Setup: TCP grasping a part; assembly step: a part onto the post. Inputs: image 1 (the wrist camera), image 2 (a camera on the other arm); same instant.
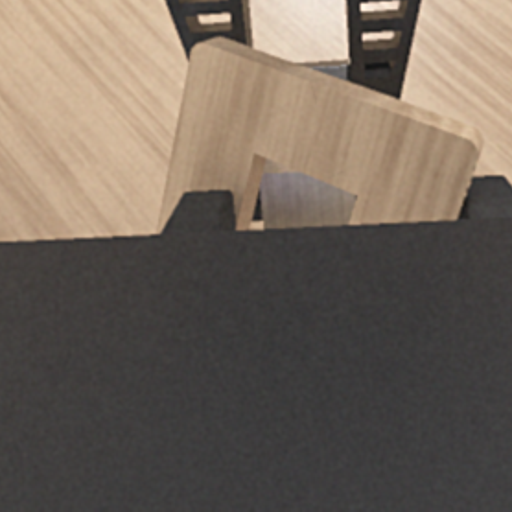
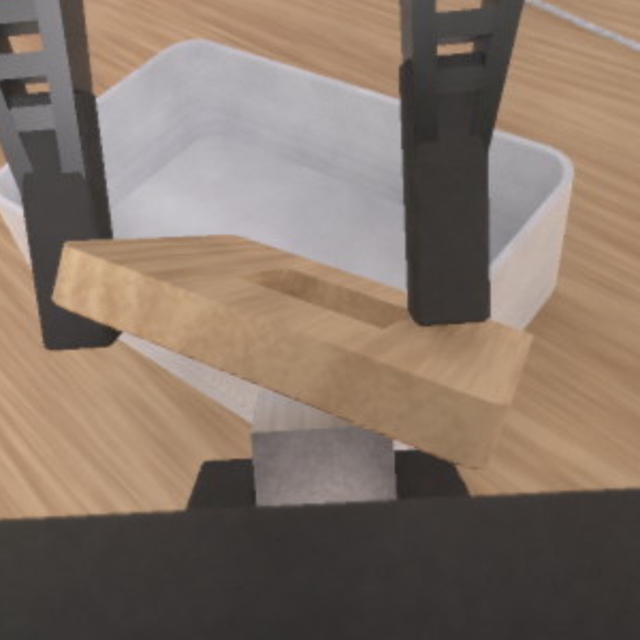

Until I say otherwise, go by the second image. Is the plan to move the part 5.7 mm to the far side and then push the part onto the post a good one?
No. Swing the part's tail end 20.3 deg left, pivoting on its leading end. Twist it 18.8 deg counterclockwise, as seen from its tail end. Then make that move, and guide it straight on.
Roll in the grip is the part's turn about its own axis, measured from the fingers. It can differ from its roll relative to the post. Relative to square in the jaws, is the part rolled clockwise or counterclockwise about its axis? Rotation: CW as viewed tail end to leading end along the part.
clockwise
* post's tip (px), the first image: (309, 215)
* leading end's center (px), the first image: (305, 207)
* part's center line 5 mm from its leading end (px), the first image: (294, 219)
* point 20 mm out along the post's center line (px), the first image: (306, 271)
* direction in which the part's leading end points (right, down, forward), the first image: [0.41, -0.21, 0.89]
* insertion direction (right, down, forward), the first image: [0.07, -0.22, 0.97]
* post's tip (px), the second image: (319, 406)
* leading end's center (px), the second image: (315, 344)
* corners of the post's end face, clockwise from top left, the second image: (258, 391), (379, 384), (392, 424), (250, 432)
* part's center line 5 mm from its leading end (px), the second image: (327, 304)
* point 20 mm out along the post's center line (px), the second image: (309, 251)
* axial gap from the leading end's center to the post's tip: 9.6 mm
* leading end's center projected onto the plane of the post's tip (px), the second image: (320, 421)
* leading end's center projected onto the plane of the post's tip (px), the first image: (307, 185)
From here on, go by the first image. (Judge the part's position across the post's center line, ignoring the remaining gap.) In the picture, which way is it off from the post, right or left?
left
